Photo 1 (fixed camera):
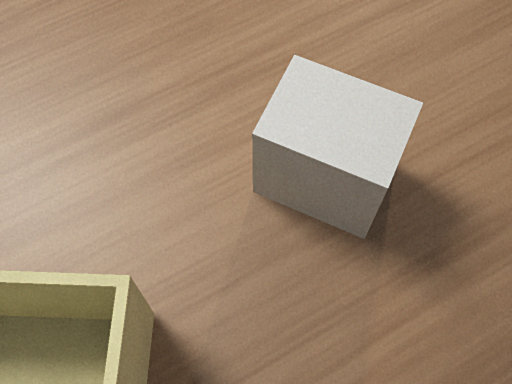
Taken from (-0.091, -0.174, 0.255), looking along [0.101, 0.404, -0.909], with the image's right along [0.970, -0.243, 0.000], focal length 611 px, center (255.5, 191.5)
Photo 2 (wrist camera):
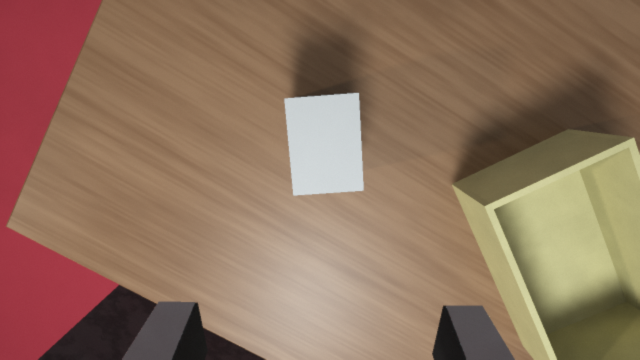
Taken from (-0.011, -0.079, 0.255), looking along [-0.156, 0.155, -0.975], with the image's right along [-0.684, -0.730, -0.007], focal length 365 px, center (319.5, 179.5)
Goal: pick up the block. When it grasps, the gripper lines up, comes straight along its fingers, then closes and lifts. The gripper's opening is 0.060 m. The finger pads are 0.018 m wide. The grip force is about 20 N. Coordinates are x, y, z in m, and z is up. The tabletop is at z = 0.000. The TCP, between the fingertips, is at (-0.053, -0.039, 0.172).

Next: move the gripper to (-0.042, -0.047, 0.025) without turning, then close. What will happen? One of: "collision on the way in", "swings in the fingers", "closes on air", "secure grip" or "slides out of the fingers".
secure grip
